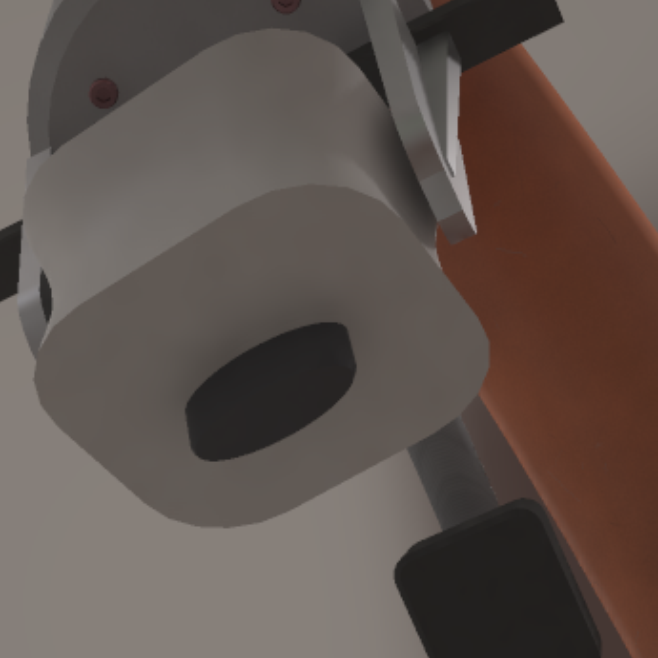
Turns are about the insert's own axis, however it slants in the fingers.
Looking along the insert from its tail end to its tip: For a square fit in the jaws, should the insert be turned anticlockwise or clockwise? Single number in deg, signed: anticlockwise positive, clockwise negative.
8
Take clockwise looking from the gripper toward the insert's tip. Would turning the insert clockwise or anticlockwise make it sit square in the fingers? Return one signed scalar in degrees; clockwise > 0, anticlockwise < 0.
-8
